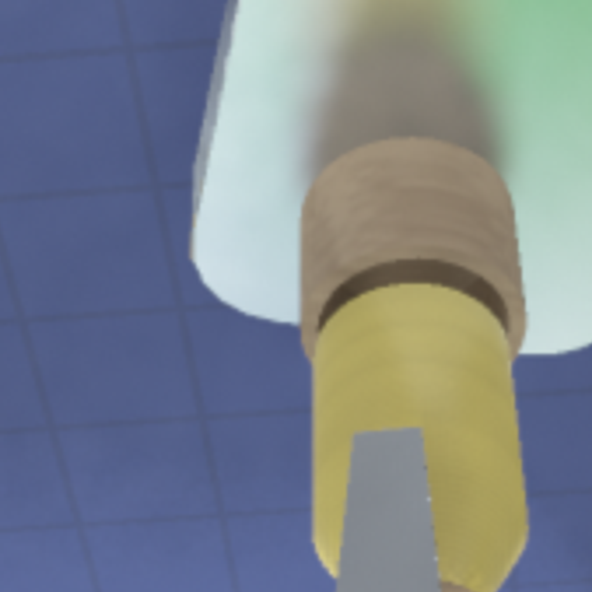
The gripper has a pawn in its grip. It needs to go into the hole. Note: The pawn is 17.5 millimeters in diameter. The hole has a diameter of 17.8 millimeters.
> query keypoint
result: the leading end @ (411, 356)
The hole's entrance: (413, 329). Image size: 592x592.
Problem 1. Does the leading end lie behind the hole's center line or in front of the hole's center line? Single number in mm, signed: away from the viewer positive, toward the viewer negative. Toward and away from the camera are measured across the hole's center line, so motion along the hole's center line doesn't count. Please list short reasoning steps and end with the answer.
Leading end at (411, 356), hole at (413, 329)
Gap along the axis ≈ 5.2 mm
Pushed straight in, it lands at (409, 315)
Its miss has a component of 13.5 px toward the viewer
Scale that way ≈ 7.75 px/mm
Offset = 13.5 / 7.75 = 1.7 mm
=> -1.7
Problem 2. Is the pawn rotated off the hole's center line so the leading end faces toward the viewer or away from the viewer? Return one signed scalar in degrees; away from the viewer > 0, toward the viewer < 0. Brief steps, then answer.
Leading end at (411, 356)
10 mm back along its center line: (415, 432)
If it were straight, that would be at (416, 438)
The difference has a component of 6.3 px toward the viewer
At about 7.82 px/mm, that's 6.3 / 7.82 = 0.8 mm
Its rear end leans asin(0.8 / 10) = 5° that way, so its leading end points away from the viewer
=> 5
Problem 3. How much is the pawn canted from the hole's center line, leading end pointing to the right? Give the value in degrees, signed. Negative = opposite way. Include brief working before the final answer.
Leading end at (411, 356)
10 mm back along its center line: (415, 432)
If it were straight, that would be at (416, 438)
The difference has a component of 0.5 px to the left
At about 11.61 px/mm, that's 0.5 / 11.61 = 0.0 mm
Its rear end leans asin(0.0 / 10) = 0° that way
=> 0
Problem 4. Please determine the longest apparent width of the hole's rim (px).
191 px
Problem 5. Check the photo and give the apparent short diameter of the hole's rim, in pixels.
136 px
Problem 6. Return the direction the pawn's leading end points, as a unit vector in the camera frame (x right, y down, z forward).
[0.00, -0.65, 0.76]
